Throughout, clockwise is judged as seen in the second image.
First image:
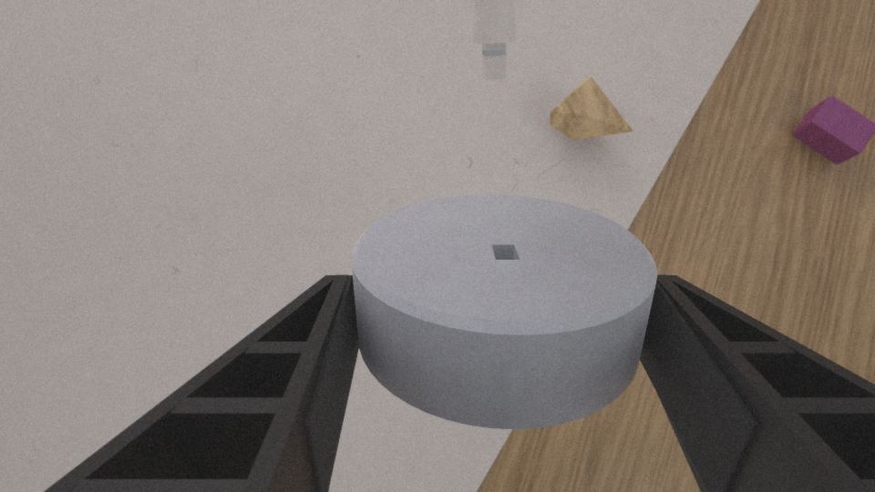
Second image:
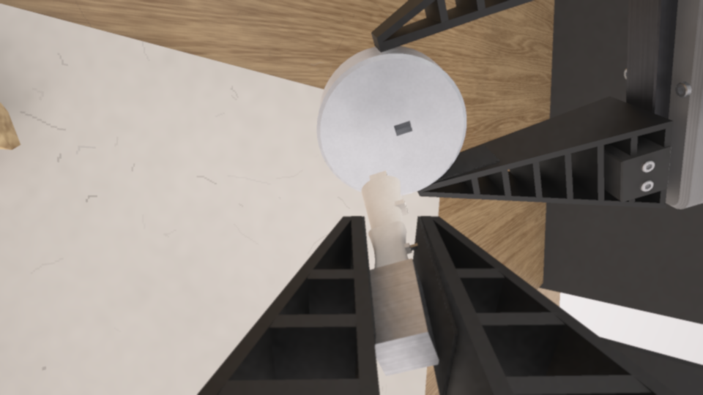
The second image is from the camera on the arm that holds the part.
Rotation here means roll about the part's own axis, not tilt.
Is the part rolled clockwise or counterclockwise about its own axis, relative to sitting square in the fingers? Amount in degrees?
Counterclockwise, 20°

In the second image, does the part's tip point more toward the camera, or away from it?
Away
